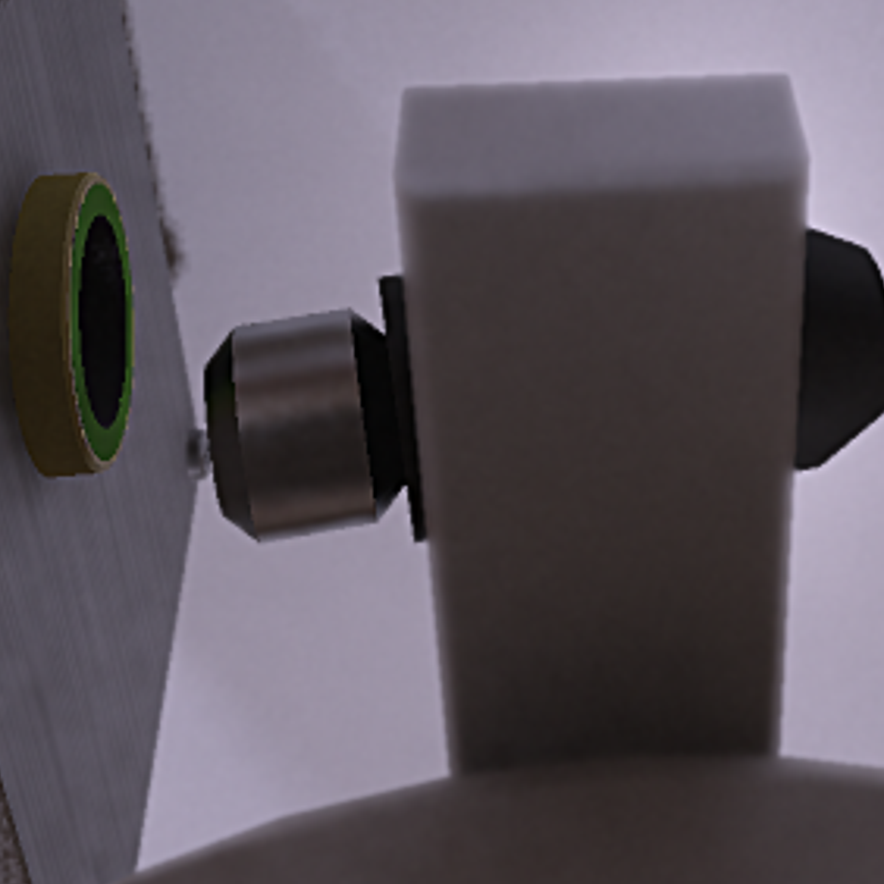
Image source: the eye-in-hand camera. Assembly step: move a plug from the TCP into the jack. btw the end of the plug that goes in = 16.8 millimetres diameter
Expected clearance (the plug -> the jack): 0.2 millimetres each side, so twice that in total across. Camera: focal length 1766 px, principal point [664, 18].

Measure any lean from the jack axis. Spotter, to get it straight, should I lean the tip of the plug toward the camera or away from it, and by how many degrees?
Away from the camera, 4°
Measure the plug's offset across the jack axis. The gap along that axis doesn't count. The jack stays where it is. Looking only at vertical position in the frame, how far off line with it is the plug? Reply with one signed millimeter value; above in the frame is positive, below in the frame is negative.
-10 mm
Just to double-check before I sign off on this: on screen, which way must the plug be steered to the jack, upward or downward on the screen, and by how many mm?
Upward, 10 mm
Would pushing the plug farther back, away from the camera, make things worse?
No
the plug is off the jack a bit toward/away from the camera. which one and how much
toward, 5 mm
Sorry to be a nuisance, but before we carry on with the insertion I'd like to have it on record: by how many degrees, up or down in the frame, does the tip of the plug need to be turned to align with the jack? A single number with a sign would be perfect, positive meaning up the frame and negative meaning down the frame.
+5°
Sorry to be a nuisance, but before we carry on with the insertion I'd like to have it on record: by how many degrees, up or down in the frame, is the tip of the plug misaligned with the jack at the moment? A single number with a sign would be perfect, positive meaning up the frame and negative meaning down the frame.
-5°
